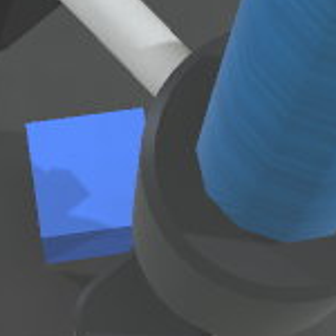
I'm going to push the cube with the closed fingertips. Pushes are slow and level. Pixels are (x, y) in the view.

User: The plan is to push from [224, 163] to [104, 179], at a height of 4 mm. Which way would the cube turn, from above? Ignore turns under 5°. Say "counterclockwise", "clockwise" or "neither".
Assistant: counterclockwise
